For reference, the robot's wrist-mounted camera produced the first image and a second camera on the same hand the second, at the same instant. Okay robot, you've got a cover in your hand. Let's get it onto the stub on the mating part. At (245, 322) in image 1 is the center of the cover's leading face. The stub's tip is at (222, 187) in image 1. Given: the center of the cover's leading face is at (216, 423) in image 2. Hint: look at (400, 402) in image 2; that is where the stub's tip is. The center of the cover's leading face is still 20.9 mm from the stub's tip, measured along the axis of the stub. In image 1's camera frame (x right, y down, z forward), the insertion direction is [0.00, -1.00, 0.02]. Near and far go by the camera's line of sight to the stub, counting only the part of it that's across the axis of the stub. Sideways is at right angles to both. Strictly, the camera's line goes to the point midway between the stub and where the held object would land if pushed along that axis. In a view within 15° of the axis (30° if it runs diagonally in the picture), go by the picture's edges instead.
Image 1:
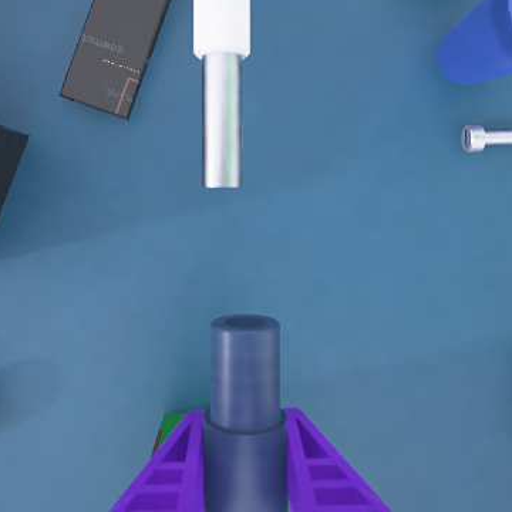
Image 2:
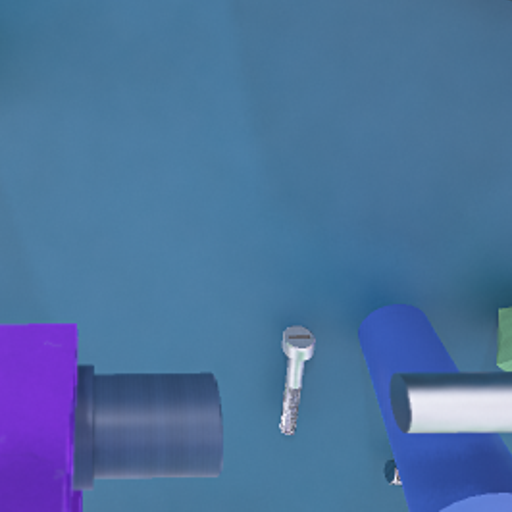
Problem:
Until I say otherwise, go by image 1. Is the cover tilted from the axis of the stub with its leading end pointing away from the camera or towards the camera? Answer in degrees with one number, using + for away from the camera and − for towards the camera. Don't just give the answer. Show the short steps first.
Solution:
Leading end at (245, 322)
20 mm back along its center line: (245, 452)
If it were straight, that would be at (245, 452)
The difference has a component of 0.0 px away from the camera
At about 3.21 px/mm, that's 0.0 / 3.21 = 0.0 mm
Its rear end leans asin(0.0 / 20) = 0° that way
Answer: 0
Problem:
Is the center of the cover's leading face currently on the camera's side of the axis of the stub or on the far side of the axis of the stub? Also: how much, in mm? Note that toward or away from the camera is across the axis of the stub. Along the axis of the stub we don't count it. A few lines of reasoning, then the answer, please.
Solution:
Image 1: leading end at (245, 322), stub at (222, 187)
Image 2: leading end at (216, 423), stub at (400, 402)
Let g be the gap along the axis, d the offset away from image 1's camera, and s the offset to the right in image 1
s ≈ 3.6 mm
In image 1 it looks 20.9 mm out along the axis: 1.0 g - 0.01 d = 20.9
In image 2 it looks 1.9 mm across the axis (down is positive): -0.8 d + 0.6 s = 1.9
Solving: g = 20.9 mm, d = 0.3 mm
Answer: 0.3 mm to the far side
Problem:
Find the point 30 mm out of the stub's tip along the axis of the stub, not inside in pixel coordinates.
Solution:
(222, 381)
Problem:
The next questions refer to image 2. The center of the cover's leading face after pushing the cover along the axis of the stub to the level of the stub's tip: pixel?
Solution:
(393, 420)
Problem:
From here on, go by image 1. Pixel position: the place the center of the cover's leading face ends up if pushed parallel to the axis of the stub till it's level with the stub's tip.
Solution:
(244, 186)
